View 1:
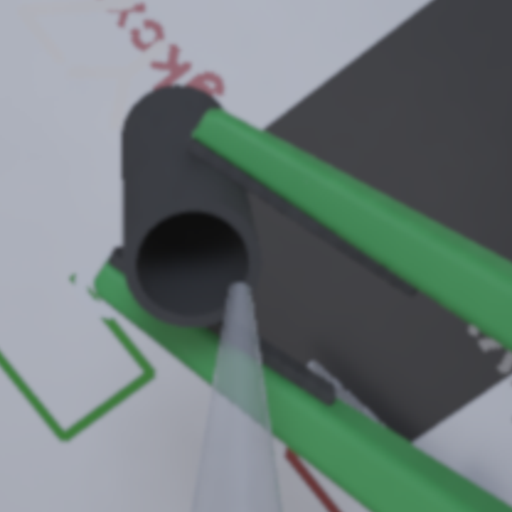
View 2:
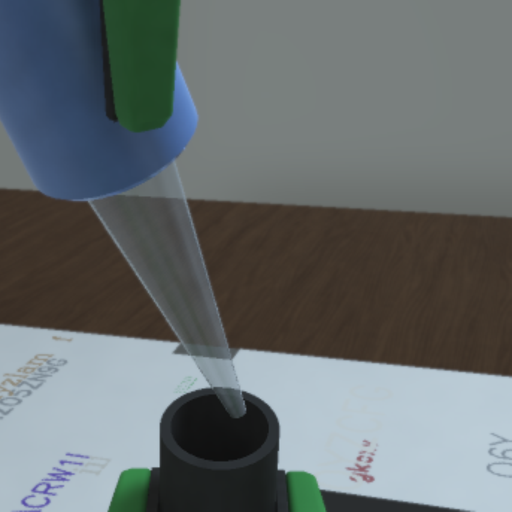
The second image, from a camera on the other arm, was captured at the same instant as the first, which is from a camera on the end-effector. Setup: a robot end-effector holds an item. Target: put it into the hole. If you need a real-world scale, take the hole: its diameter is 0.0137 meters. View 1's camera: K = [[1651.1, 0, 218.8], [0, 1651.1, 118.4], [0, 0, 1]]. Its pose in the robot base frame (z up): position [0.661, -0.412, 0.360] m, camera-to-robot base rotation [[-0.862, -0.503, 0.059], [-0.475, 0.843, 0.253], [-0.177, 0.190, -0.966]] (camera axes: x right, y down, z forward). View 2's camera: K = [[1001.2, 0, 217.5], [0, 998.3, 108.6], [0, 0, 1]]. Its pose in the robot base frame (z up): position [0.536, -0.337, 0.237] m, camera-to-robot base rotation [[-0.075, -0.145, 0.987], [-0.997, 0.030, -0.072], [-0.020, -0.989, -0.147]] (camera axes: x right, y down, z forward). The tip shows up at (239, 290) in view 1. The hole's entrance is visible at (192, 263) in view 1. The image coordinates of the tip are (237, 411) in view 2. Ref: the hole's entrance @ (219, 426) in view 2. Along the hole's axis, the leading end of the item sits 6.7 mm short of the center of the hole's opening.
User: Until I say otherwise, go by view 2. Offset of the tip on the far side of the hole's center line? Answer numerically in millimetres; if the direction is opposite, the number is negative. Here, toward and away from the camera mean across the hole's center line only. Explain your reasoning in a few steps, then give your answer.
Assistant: View 2: tip at (237, 411), hole at (219, 426)
View 1: tip at (239, 290), hole at (192, 263)
Let g be the gap along the axis, d the offset away from view 2's camera, and s the offset to the right in view 2
s ≈ 2.4 mm
In view 2 it looks 2.0 mm out along the axis: 0.76 g + 0.66 d - 0.01 s = 2.0
In view 1 it looks 3.7 mm out along the axis: 0.38 g - 0.6 d - 0.7 s = 3.7
Solving: g = 6.7 mm, d = -4.7 mm
Final answer: -4.7
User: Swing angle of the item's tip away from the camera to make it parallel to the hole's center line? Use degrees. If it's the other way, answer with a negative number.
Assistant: -8
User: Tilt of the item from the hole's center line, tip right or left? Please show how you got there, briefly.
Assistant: Tip at (237, 411)
50 mm back along its center line: (95, 103)
If it were straight, that would be at (250, 57)
The difference has a component of 150.4 px left
At about 9.06 px/mm, that's 150.4 / 9.06 = 16.6 mm
Its back end leans asin(16.6 / 50) = 19° that way, so its tip points right
Final answer: Right
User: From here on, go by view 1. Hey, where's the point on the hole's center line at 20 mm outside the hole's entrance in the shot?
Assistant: (201, 333)
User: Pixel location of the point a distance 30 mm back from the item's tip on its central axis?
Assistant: (237, 493)
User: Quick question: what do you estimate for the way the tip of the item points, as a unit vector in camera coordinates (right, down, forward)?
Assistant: [0.02, -0.61, 0.79]
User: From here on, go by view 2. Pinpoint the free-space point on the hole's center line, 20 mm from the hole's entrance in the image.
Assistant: (223, 305)
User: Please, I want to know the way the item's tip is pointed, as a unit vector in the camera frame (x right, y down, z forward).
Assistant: [0.32, 0.81, 0.49]
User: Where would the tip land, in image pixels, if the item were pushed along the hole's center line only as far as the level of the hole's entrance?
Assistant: (236, 450)
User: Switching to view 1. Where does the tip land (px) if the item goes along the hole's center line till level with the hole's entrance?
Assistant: (235, 268)
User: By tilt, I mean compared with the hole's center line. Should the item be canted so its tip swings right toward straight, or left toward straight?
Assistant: Left
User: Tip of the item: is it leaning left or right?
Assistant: Right.
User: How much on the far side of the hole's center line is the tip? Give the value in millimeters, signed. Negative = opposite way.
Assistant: 1.4
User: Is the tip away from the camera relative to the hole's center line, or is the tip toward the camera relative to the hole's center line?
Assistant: Away
